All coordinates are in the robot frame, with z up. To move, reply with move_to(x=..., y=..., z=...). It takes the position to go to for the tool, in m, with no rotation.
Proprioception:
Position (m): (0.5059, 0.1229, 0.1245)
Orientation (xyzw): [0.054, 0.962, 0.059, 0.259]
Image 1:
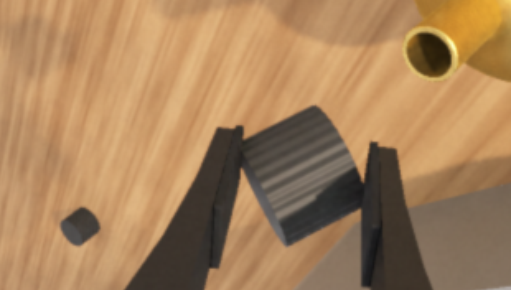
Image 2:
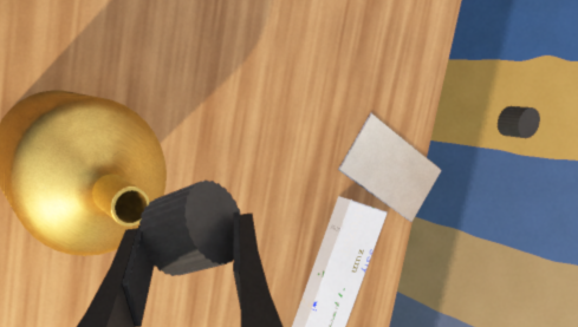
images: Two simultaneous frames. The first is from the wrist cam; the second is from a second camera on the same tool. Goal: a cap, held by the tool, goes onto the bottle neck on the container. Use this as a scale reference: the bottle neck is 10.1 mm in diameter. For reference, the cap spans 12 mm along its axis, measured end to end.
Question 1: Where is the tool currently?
(0.5059, 0.1229, 0.1245)
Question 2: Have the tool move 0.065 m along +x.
move_to(x=0.5709, y=0.1229, z=0.1245)
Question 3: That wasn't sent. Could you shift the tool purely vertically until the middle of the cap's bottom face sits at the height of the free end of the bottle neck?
move_to(x=0.5059, y=0.1229, z=0.0943)
